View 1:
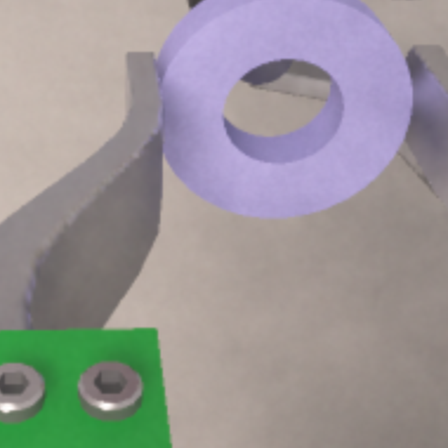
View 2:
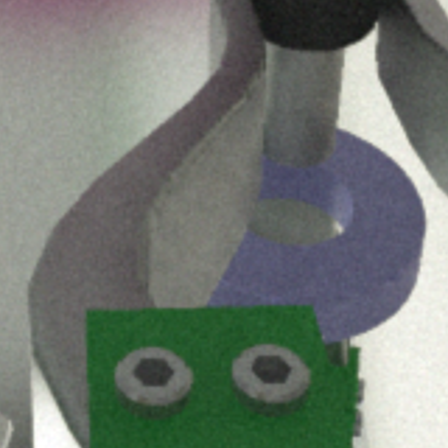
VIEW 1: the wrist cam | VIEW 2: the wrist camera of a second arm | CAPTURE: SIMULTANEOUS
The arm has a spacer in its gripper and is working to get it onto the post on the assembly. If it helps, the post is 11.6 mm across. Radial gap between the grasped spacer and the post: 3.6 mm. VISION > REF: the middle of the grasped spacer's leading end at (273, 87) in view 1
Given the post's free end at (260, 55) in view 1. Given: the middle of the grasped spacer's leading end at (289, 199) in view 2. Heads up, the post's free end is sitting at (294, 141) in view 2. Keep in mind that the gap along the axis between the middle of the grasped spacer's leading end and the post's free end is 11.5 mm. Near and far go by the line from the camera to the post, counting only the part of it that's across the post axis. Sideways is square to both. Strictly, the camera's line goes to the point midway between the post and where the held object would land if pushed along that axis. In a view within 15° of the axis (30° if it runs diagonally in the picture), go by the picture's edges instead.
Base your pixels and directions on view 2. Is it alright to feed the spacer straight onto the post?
Yes. It's lined up and straight, so slide it straight on.
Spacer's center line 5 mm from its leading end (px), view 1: (279, 102)
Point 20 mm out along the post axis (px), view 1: (283, 113)
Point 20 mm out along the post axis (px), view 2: (286, 241)
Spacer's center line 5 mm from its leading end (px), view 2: (287, 224)
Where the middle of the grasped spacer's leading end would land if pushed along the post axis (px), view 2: (294, 141)
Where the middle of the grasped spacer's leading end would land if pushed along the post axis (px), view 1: (260, 55)
